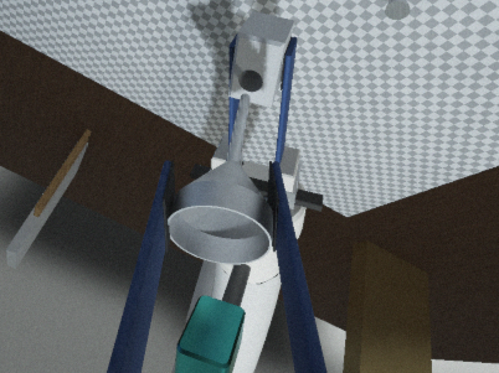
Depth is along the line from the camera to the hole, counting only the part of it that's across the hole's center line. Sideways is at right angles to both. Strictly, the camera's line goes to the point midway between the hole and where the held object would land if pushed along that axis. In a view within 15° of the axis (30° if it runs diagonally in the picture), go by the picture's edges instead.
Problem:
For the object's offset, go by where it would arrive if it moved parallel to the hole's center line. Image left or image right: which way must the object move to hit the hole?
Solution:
Image left
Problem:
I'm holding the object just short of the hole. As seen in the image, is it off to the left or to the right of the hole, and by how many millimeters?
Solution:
To the right, 1.6 mm
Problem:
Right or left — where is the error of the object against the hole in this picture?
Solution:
Right
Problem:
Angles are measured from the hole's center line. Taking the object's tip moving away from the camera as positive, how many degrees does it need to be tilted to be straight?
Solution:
5.9°
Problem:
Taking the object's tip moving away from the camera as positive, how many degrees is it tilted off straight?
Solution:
-5.9°
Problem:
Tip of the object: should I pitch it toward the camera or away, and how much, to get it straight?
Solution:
Away, 5.9°
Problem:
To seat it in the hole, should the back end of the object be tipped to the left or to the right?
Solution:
left
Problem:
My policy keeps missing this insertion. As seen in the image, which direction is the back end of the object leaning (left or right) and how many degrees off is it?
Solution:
Right, 10.5 degrees
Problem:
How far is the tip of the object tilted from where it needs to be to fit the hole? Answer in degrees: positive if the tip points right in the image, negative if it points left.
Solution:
-10.5°
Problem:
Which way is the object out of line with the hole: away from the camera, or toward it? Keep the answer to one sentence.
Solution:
It is out of line away from the camera.
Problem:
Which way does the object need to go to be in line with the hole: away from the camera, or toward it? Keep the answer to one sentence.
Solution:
It needs to go toward the camera.
